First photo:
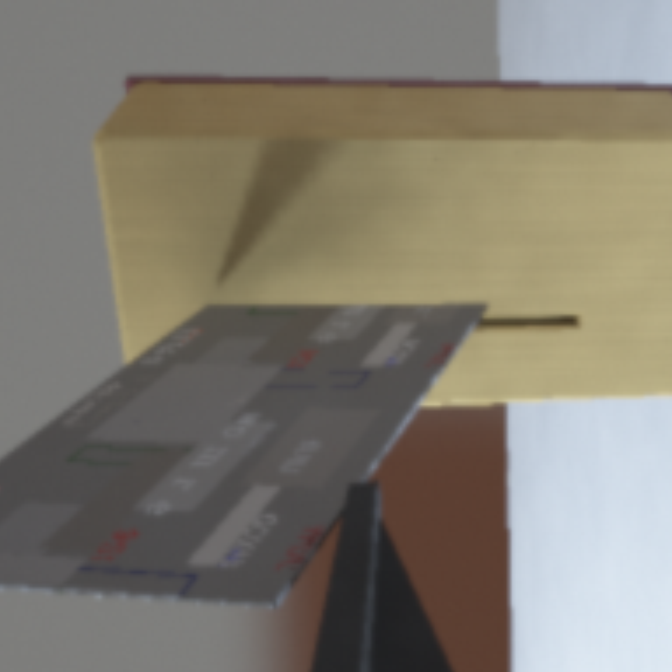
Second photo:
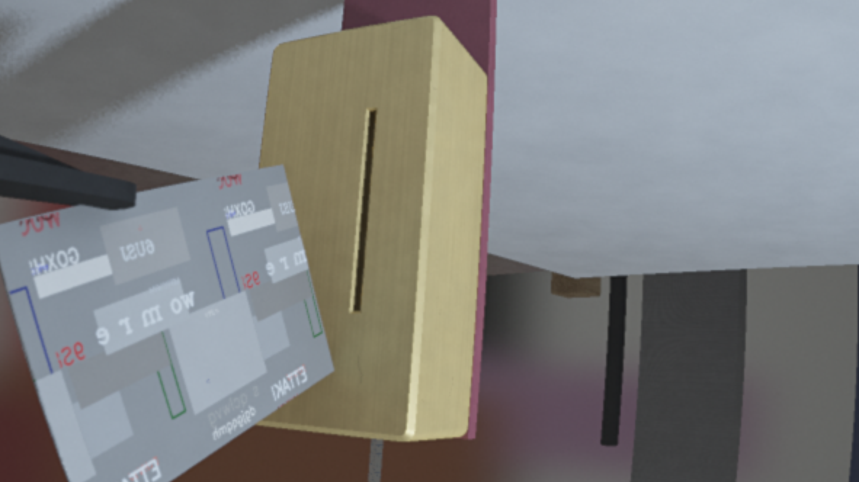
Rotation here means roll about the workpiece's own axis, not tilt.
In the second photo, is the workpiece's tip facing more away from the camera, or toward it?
Away
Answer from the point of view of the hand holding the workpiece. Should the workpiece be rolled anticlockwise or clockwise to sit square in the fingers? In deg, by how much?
5.1 degrees clockwise
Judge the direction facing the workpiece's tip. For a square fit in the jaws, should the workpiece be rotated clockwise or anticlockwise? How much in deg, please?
5.1 degrees anticlockwise
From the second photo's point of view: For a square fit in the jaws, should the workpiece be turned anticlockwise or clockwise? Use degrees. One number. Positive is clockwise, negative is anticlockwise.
5.1
